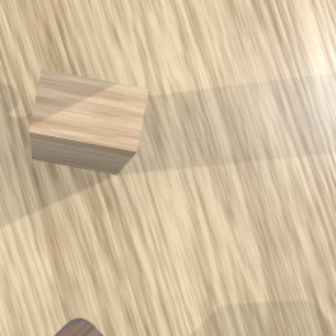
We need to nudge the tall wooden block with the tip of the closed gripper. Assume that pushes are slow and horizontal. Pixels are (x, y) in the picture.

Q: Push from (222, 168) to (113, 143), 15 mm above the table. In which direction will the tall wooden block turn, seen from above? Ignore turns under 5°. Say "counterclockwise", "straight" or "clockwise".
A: straight
